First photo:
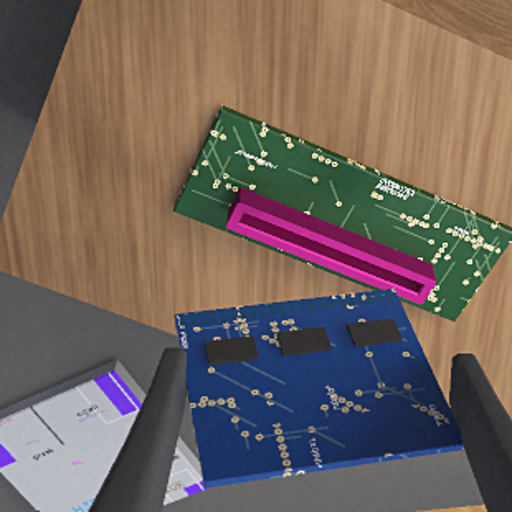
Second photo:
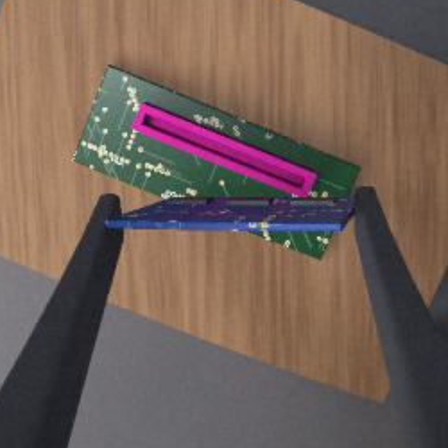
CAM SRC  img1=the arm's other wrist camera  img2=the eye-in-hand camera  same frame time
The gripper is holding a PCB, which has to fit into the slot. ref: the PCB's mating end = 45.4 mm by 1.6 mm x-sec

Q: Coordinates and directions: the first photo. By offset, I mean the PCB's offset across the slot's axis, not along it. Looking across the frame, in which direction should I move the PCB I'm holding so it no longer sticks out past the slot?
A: To the right.
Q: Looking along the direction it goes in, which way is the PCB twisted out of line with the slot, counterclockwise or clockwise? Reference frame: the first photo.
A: It's twisted 24° counterclockwise out of line.
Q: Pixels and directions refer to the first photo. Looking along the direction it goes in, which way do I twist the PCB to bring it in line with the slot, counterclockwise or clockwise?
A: Twist it 24° clockwise.
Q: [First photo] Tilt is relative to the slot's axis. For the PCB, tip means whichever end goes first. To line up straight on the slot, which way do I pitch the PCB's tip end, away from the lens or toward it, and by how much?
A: Away from the lens, 6°
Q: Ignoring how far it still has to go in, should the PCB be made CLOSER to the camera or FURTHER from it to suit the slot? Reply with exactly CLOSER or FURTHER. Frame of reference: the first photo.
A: FURTHER
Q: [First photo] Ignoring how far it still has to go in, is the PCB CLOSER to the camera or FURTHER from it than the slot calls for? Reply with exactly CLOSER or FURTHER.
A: CLOSER
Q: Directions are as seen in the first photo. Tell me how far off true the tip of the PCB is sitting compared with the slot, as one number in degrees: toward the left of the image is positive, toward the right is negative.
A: 12°
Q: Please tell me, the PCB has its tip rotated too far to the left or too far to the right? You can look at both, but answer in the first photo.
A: Too far to the left.
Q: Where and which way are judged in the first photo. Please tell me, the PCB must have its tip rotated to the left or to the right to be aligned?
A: To the right.
